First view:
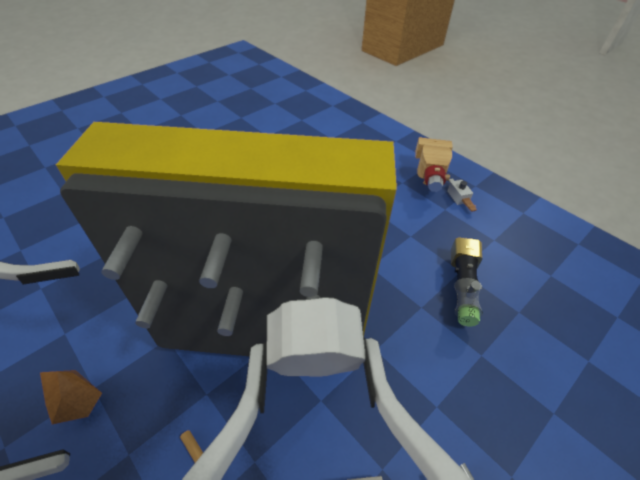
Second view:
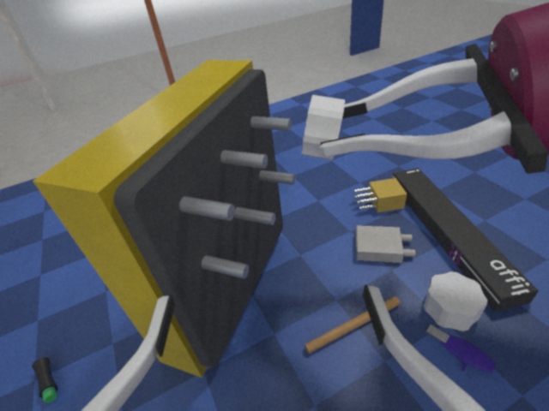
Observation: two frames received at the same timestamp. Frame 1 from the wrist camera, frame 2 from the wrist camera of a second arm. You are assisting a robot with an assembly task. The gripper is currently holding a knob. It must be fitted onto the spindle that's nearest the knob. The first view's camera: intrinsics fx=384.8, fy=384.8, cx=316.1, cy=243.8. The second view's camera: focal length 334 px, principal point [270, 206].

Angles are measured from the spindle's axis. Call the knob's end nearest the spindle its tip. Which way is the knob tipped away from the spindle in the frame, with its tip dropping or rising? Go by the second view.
rising

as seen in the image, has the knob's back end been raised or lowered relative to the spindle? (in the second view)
it's been lowered.

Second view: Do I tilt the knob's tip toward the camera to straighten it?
No.

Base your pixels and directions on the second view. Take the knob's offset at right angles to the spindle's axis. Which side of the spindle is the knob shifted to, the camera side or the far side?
The far side, 3.3 mm.
